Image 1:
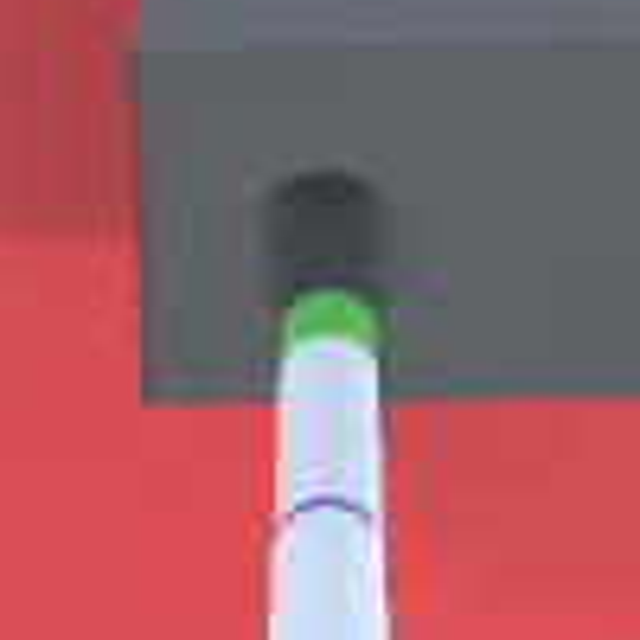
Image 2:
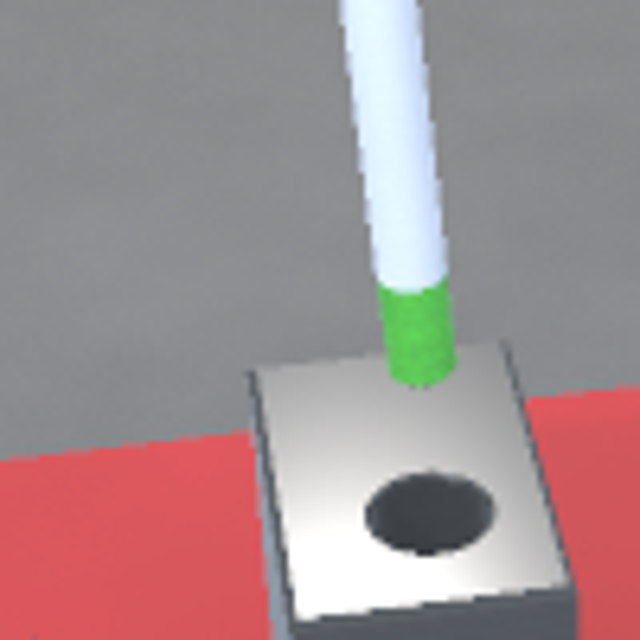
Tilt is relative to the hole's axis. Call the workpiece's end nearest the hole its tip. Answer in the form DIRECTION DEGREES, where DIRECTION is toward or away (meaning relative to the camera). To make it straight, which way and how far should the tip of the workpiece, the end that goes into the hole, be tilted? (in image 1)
toward 3
